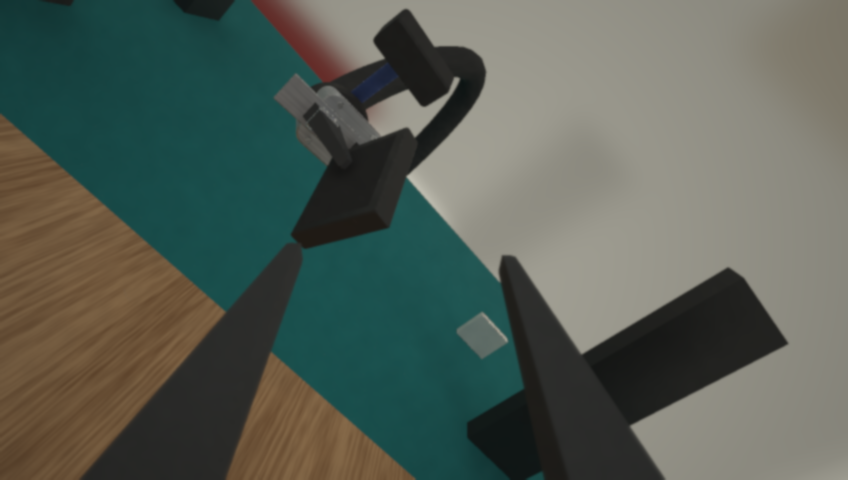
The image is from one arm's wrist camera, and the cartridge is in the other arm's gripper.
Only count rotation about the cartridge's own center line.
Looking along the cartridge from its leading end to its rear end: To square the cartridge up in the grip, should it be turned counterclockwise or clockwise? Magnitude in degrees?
counterclockwise, 13.1 degrees
